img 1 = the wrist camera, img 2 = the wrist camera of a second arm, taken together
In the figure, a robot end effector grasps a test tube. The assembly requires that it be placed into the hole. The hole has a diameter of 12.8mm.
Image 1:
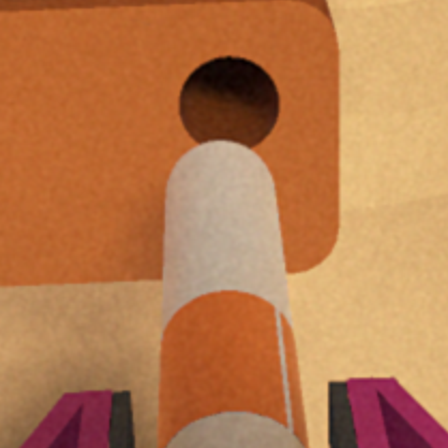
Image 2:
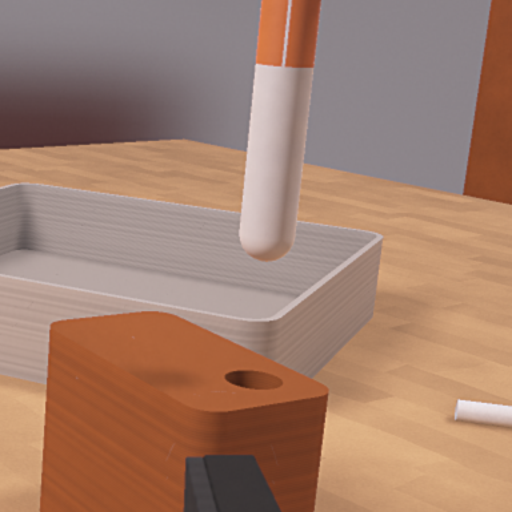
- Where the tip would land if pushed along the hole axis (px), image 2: (252, 376)
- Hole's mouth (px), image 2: (253, 379)
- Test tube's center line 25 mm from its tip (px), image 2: (276, 144)
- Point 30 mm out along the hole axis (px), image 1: (235, 196)
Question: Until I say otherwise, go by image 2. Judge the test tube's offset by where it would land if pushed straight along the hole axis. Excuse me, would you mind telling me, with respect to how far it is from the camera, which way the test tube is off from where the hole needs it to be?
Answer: Too far from the camera
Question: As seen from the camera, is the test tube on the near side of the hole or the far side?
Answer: far
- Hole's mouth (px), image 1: (229, 105)
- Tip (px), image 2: (264, 260)
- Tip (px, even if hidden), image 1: (219, 176)
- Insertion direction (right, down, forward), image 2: [-0.05, 0.96, 0.26]
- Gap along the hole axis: 27 mm
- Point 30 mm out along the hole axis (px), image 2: (267, 246)
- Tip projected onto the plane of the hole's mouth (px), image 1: (215, 98)
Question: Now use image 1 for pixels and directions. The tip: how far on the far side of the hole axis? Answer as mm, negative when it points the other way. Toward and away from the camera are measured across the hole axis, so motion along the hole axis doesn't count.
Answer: -1
